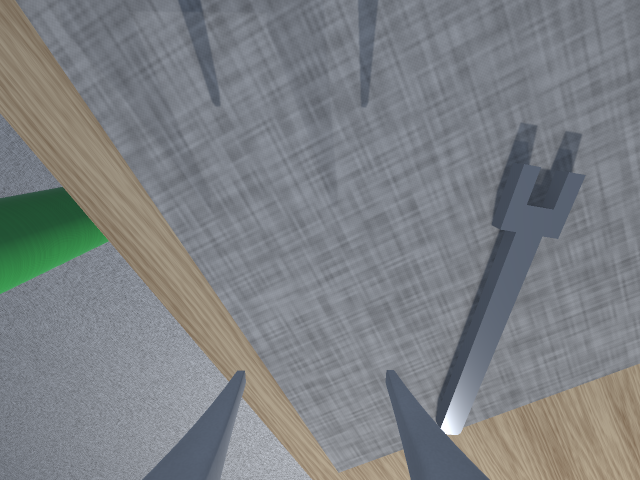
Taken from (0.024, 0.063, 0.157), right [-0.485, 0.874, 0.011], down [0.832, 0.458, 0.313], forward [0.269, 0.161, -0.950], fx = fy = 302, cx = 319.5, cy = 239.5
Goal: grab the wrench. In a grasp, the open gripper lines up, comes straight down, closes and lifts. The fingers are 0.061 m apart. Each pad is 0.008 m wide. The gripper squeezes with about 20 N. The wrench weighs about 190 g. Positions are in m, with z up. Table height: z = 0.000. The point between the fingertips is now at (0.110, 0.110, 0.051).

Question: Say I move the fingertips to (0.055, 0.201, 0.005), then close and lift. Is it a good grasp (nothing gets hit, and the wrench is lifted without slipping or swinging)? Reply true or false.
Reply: true

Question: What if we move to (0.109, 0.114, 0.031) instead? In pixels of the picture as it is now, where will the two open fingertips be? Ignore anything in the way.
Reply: (262, 348) and (384, 348)

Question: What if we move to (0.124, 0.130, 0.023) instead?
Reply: (278, 371) and (390, 370)

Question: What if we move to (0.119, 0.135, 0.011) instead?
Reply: (293, 353) and (398, 353)

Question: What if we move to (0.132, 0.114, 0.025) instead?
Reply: (246, 372) and (359, 371)

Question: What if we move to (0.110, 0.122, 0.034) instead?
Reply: (275, 359) and (398, 359)

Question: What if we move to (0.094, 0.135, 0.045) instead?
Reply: (312, 362) and (446, 362)

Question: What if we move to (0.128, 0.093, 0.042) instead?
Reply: (201, 375) and (330, 374)
